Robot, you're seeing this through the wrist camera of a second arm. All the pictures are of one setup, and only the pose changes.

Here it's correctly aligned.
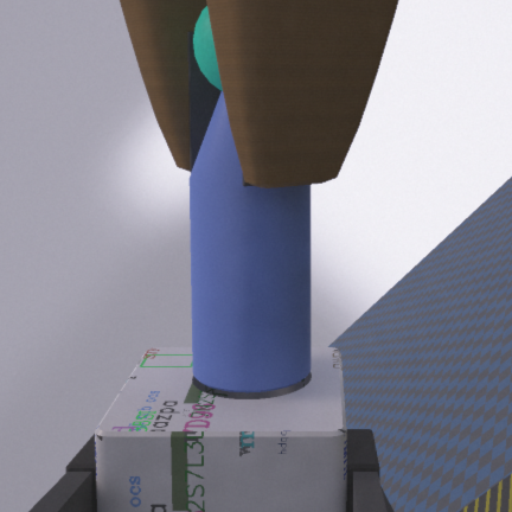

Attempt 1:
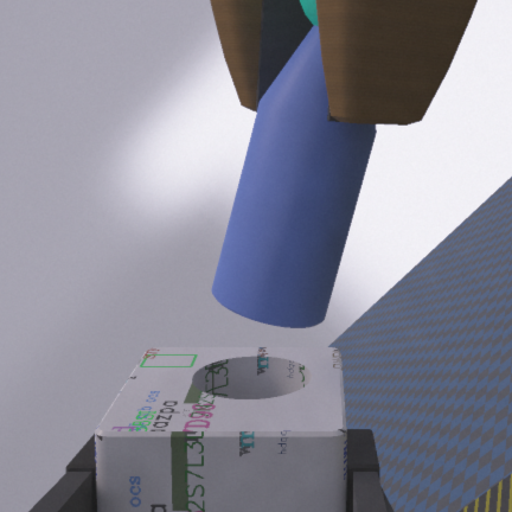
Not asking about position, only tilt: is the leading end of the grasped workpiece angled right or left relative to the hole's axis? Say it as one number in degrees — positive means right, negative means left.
-15
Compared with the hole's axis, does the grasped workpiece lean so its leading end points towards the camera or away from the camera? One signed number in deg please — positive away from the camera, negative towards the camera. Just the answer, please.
3
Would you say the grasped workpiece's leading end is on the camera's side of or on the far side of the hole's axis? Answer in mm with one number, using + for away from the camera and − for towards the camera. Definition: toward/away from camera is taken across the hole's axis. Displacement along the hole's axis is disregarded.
1.6
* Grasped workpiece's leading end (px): [268, 304]

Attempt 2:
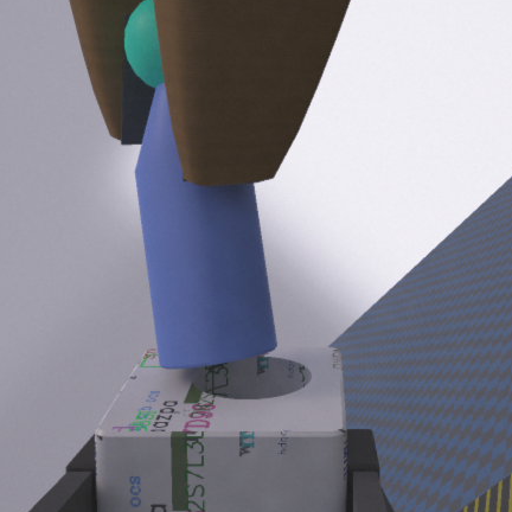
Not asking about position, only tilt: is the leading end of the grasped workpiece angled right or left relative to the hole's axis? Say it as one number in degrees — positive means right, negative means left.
7
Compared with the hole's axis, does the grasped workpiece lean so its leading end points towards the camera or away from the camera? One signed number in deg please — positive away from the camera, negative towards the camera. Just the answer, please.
-13
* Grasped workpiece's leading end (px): [219, 357]
